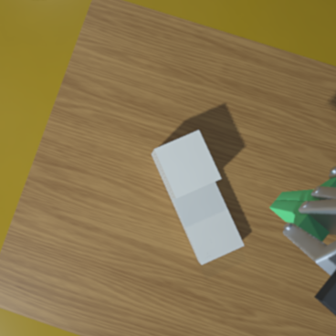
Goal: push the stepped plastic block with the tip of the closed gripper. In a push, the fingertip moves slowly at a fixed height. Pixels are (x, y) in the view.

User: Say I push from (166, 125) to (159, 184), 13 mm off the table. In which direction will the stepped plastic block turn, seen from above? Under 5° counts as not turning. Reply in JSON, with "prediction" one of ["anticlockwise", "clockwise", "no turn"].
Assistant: {"prediction": "anticlockwise"}
